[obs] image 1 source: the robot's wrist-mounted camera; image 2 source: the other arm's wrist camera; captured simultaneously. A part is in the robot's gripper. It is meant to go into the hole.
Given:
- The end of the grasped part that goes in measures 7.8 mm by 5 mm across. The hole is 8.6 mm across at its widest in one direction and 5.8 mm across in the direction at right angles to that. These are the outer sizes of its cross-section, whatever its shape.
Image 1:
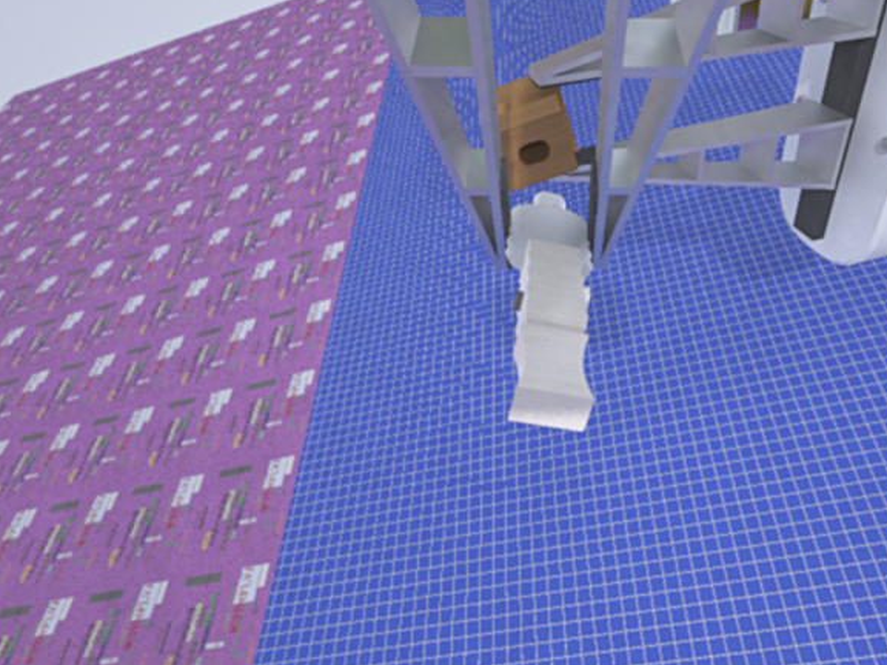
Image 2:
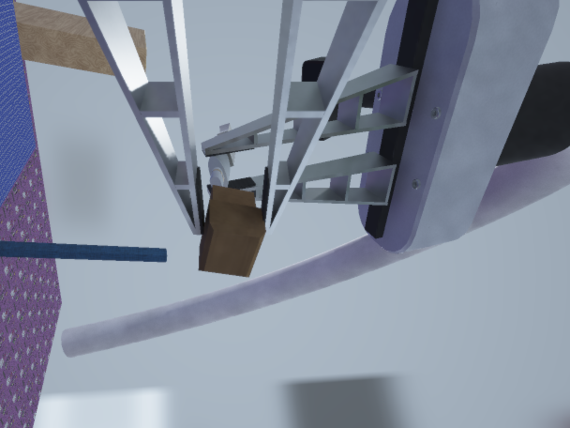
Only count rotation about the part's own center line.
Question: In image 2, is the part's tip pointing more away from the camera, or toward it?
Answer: toward

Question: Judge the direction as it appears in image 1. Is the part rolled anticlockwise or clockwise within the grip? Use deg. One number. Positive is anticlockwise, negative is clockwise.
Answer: -13
